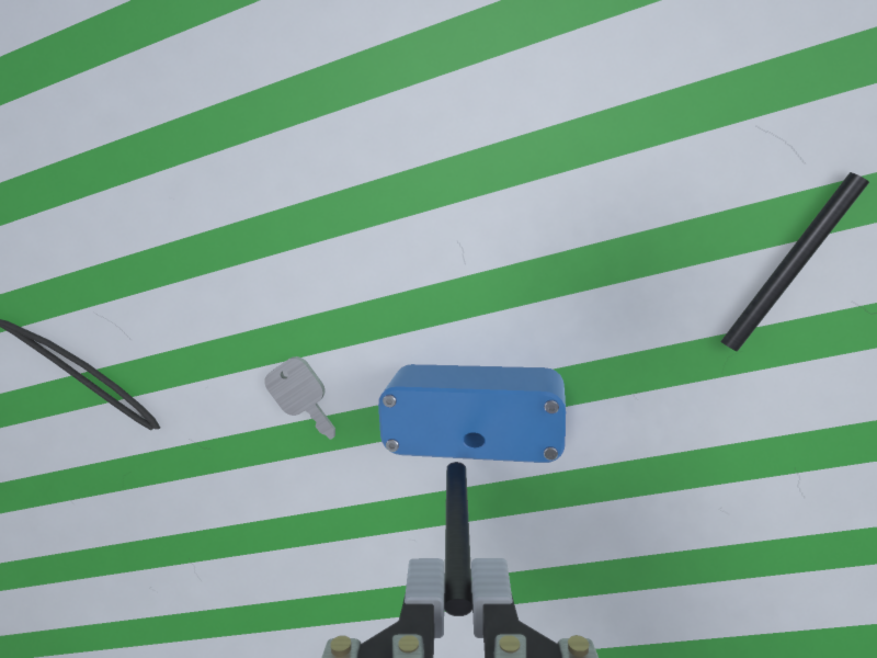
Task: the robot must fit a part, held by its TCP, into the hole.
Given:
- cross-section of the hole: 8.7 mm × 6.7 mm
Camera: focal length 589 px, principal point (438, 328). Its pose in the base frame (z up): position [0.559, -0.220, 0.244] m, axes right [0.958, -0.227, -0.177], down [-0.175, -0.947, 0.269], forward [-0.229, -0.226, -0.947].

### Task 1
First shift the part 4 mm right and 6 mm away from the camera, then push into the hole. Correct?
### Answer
Not yet. That move goes the wrong way. Tilt the part's tail end 8.5° left and 2.9° away from the camera, pivoting on its tip. Move the part 4 mm right and 6 mm toward the camera. Then guide it straight in.
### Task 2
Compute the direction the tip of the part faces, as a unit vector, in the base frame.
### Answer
[-0.15, 0.02, -0.99]
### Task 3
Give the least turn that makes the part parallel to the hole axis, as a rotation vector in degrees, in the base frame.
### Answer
[-1, -9, 0]
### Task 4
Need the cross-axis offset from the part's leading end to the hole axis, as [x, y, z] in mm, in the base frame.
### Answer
[6.0, 3.8, 0.0]
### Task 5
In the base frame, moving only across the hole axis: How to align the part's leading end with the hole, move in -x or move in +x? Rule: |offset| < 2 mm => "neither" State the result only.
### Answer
+x
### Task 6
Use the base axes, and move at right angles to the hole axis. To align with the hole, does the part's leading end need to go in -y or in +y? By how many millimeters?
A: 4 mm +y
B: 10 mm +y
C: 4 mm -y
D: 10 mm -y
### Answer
A
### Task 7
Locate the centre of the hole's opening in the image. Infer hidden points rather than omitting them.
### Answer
(473, 440)
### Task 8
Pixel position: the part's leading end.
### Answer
(456, 468)
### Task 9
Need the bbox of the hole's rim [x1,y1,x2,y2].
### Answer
[463, 433, 484, 448]
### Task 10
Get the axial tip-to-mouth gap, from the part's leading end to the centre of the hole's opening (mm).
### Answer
14 mm
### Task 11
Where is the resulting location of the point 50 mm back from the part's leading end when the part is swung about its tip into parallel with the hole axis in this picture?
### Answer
(431, 549)
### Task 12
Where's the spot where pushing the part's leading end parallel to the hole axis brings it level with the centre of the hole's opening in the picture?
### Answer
(461, 451)
